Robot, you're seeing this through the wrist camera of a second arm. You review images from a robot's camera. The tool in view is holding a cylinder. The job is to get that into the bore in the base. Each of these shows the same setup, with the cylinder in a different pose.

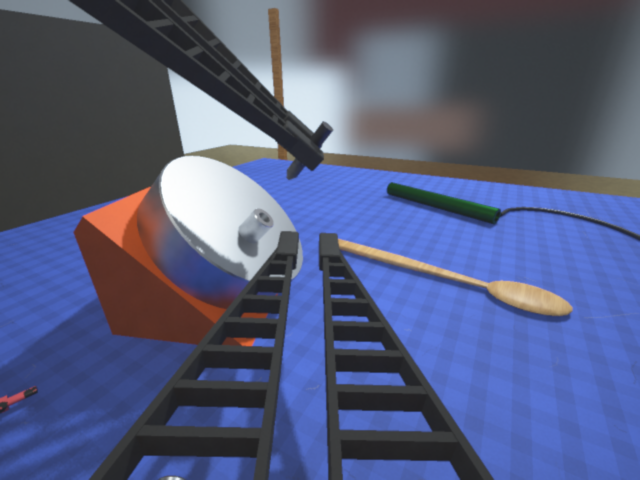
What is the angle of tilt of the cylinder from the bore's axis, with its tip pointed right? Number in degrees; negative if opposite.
5
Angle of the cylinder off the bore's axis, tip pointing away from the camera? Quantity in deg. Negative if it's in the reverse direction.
7
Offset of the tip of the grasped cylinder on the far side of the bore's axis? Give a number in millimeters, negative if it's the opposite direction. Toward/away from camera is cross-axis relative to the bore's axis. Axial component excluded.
3.2
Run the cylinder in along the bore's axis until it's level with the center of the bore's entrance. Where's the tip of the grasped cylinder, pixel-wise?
(259, 208)

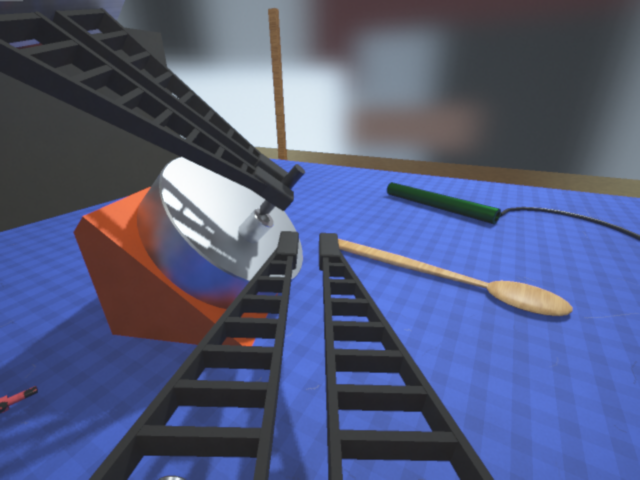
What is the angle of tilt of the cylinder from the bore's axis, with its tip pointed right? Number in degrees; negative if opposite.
2
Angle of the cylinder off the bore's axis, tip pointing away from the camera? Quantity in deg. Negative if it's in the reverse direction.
1
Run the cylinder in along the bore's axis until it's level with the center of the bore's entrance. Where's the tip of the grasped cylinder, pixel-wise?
(260, 214)

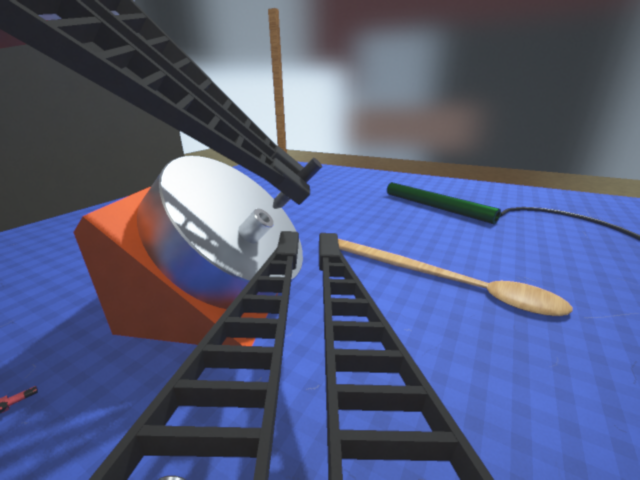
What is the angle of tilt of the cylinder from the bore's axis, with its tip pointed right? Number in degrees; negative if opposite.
0
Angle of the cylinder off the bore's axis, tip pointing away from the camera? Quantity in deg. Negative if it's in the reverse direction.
0
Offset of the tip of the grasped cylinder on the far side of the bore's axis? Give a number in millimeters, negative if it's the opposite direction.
0.0
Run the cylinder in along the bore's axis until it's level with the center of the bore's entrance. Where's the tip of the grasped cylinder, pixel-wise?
(264, 217)

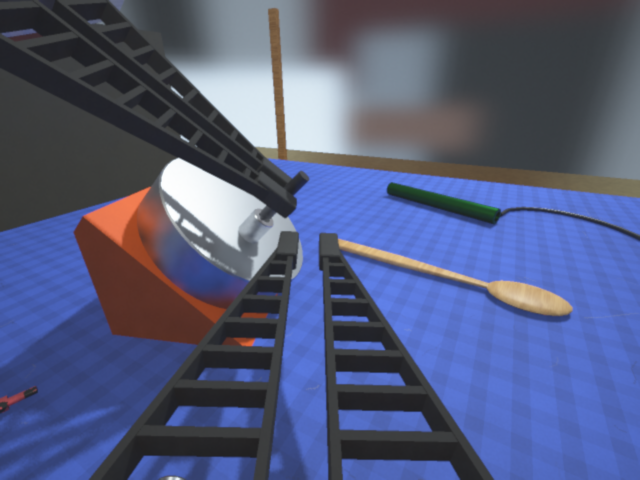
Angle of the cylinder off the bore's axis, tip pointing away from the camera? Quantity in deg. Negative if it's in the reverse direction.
2
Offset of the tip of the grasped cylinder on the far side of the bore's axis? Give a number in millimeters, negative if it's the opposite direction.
-4.9
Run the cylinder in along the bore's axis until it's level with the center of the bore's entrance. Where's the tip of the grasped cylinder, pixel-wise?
(260, 220)

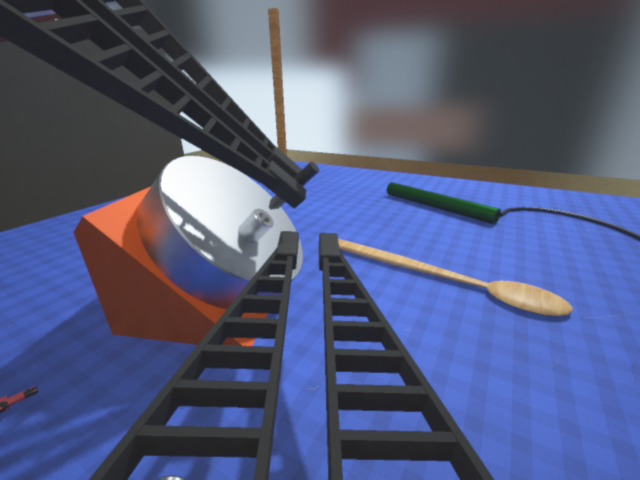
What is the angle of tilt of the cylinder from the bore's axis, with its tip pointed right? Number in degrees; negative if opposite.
-3
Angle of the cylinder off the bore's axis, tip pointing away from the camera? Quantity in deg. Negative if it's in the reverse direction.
3
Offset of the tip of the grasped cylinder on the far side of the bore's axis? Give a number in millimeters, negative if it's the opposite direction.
-0.4
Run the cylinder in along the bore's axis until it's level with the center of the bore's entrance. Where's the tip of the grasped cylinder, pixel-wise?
(262, 216)
